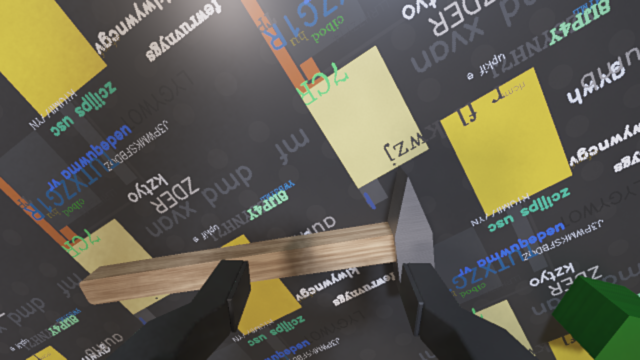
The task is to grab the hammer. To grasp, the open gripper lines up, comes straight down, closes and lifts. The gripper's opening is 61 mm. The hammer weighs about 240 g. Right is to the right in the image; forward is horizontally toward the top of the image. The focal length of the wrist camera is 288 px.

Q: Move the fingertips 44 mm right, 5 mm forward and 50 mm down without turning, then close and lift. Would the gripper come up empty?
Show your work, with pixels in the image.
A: Open fingertips: (350, 210) and (459, 211)
Their height above the table: 13 mm
Way in: clear.
The fingers overlap it by 7 mm from their tips.
Width at the pads: 17 mm
Once gripped, the pads press on it about 15° from head-on.
Weight: about 240 g
Center of mass: (384, 247), 29 mm horizontally from the middle of where it's gripped
The pads can hold that.
Answer: No
